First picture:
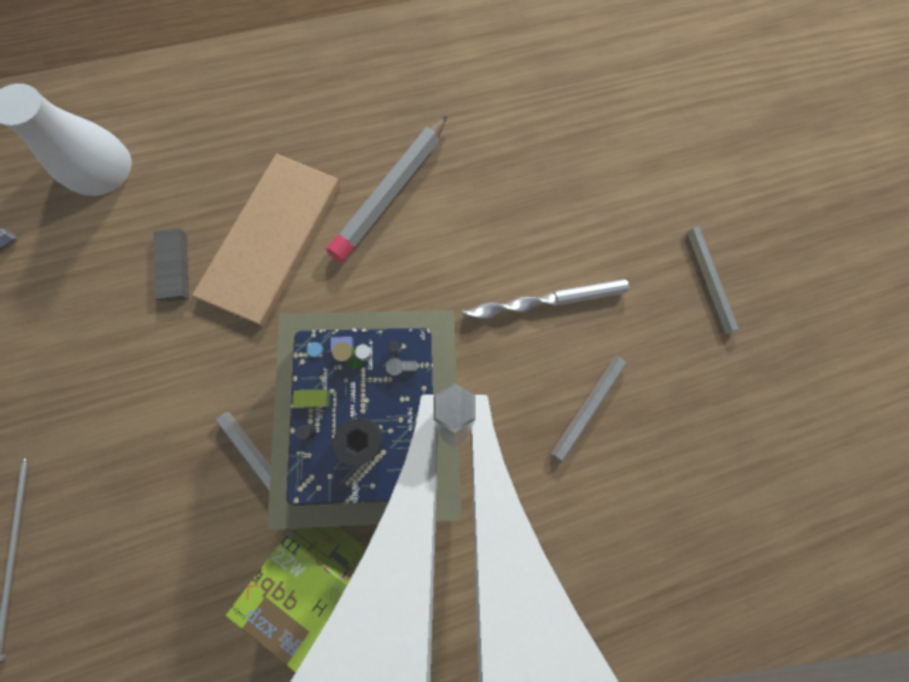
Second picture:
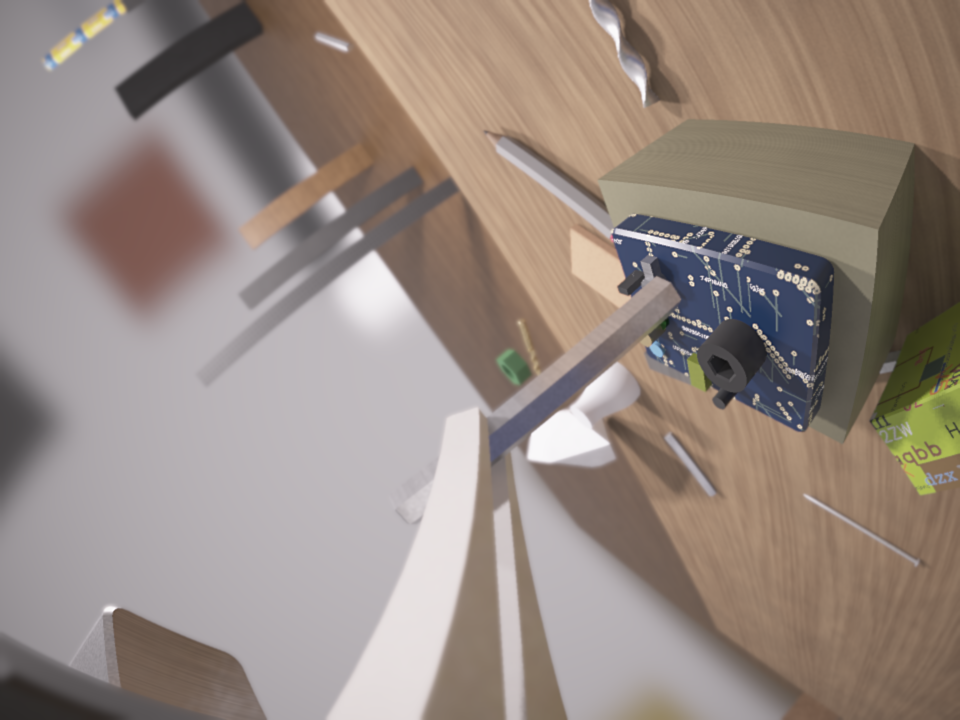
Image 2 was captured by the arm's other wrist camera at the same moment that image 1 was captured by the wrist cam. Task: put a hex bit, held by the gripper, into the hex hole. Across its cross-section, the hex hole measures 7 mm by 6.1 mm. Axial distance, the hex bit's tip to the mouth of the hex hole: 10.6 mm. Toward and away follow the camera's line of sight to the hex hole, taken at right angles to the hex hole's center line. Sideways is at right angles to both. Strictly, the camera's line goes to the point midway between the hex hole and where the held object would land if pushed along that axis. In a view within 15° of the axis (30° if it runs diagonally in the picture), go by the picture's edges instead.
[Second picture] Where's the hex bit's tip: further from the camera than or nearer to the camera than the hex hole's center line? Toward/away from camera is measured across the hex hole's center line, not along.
Nearer
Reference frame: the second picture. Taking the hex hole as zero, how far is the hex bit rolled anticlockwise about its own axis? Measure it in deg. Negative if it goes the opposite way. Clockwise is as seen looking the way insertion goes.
-2
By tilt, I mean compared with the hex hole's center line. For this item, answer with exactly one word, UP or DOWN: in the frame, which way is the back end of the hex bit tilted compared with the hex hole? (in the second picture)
UP
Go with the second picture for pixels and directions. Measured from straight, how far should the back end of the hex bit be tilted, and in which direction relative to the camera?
6°, toward the camera
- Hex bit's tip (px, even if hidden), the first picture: (454, 435)
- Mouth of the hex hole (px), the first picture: (356, 441)
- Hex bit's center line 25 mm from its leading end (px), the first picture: (454, 427)
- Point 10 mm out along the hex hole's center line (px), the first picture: (349, 443)
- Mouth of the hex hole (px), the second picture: (721, 368)
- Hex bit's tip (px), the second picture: (668, 291)
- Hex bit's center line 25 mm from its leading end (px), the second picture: (559, 385)
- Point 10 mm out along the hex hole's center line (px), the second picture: (695, 398)
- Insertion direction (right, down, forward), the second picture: [0.76, -0.63, 0.19]
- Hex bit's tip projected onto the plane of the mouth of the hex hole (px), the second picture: (701, 258)
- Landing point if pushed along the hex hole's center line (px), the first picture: (452, 434)
